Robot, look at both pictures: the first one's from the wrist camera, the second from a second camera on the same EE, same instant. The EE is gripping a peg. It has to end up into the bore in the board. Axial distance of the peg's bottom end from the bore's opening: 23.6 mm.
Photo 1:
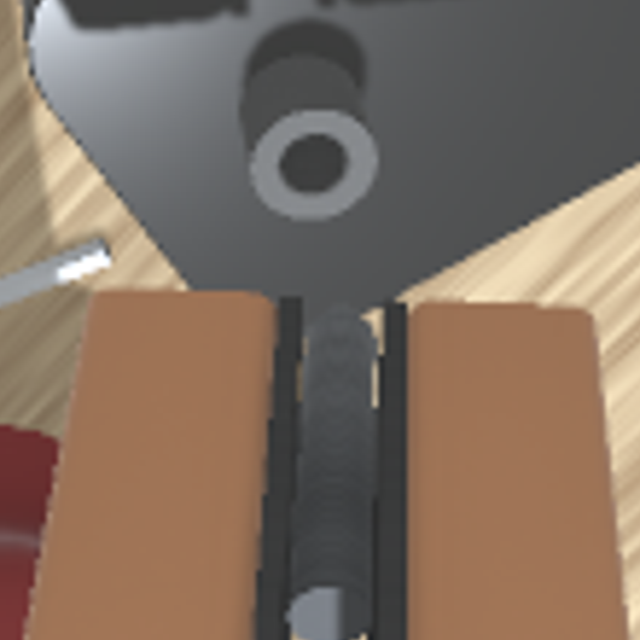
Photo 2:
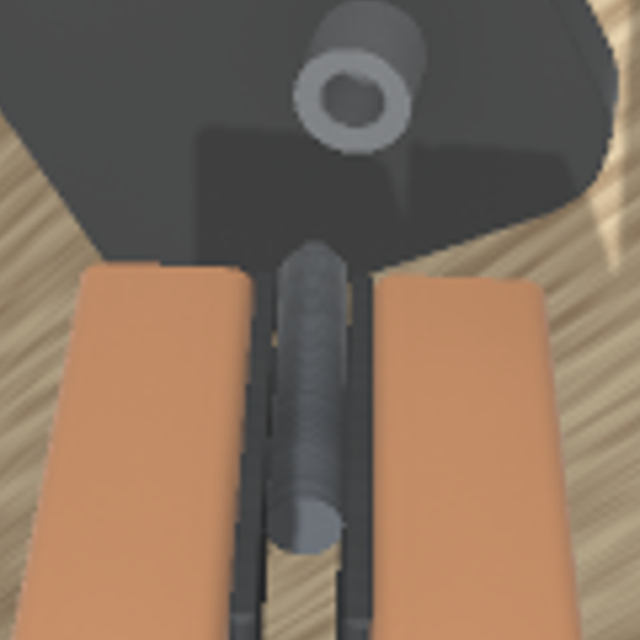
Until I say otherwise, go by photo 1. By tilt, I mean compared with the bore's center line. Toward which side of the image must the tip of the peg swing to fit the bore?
Left
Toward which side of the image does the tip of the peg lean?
Right
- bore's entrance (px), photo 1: (314, 165)
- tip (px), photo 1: (342, 314)
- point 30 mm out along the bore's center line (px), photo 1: (367, 366)
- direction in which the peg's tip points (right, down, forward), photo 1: [0.02, -0.65, 0.76]
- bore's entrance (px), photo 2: (352, 102)
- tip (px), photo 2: (314, 251)
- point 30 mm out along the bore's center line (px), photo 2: (287, 287)
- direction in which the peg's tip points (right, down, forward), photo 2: [0.02, -0.65, 0.76]
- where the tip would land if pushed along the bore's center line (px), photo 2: (363, 108)
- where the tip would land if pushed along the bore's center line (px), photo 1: (302, 160)
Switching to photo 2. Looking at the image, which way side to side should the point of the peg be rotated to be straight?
Right
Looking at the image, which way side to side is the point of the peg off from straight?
Left
